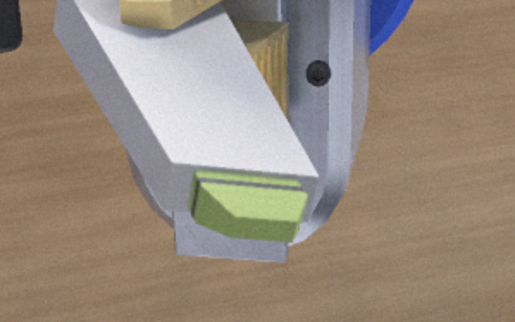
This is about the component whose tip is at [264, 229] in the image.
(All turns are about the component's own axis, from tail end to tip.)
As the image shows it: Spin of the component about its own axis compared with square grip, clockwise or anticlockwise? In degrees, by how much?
clockwise, 13 deg
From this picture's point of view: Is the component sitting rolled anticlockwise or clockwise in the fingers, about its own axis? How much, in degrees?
clockwise, 13 deg
